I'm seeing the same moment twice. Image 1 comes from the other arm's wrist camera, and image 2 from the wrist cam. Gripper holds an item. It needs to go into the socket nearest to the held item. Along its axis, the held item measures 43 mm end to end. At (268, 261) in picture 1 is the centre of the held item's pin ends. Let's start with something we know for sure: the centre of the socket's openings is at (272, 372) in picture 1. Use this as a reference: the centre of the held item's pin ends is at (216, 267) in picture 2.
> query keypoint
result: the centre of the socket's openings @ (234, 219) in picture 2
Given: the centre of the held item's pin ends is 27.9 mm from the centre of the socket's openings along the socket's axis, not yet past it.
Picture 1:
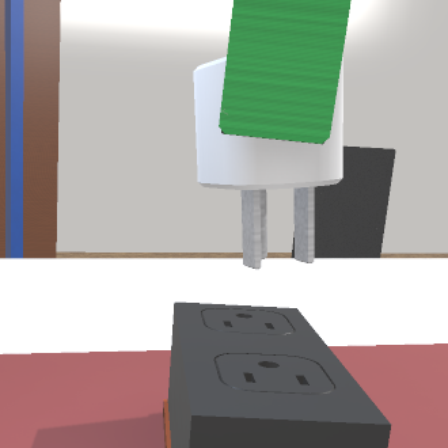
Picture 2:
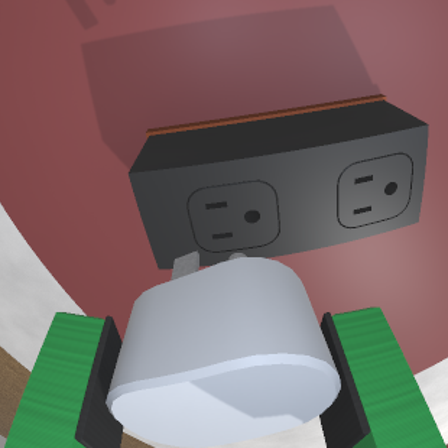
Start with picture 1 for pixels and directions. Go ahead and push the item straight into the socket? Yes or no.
No. Tilt the item's rear end 7° right, pivoting on its tip. Twist it 17° clockwise, as seen from its rear end. Shift the item 4 mm right and 6 mm to the far side. Then guide it straight in.
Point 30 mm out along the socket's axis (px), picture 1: (285, 250)
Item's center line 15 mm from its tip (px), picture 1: (267, 194)
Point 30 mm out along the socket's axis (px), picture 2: (239, 282)
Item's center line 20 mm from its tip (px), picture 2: (218, 321)
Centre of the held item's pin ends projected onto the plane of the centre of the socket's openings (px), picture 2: (217, 209)
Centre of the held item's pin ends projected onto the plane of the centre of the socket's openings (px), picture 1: (256, 378)

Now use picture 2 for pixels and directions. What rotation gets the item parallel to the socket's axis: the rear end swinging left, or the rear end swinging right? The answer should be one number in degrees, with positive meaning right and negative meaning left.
-1
